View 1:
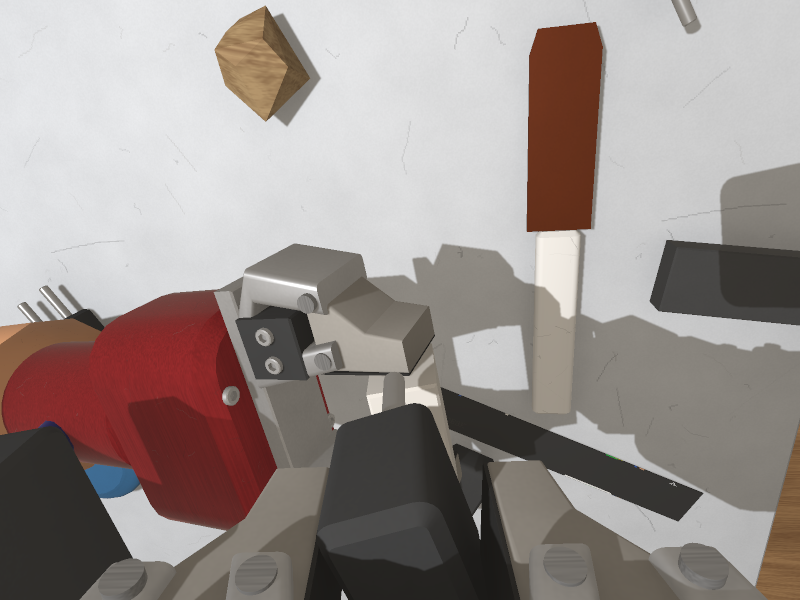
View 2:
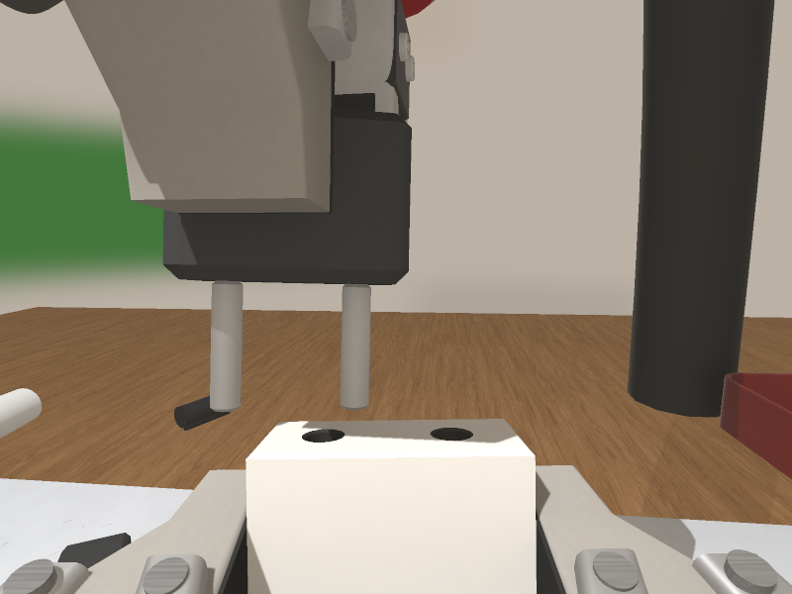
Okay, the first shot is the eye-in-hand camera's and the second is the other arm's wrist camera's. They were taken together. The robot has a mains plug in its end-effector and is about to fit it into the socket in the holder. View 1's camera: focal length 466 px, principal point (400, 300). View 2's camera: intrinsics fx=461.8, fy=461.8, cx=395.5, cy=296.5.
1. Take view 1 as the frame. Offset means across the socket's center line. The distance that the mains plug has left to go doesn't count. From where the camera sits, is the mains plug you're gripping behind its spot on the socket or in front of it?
In front
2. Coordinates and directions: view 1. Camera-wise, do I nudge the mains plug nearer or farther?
farther
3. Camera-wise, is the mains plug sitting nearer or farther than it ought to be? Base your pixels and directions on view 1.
nearer
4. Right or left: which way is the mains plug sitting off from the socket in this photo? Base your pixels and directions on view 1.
left
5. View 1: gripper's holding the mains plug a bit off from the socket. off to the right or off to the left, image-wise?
to the left
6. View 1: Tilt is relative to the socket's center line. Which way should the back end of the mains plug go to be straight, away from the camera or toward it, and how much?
Toward the camera, 2 degrees.
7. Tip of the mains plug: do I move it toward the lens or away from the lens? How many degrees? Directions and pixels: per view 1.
Away from the lens, 2°
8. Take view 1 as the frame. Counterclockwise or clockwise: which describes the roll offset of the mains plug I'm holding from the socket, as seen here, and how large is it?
Counterclockwise, 8°.
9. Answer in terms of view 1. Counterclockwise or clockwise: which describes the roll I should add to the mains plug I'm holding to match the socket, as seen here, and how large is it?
Clockwise, 8°.
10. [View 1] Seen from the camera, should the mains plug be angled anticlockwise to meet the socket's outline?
No
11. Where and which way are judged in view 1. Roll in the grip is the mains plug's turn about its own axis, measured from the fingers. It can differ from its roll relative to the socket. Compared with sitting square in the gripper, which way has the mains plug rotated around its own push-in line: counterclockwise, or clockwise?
It has rotated counterclockwise, by 17 degrees.
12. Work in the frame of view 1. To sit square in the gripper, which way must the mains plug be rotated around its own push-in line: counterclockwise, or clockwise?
It must be rotated clockwise, by 17 degrees.
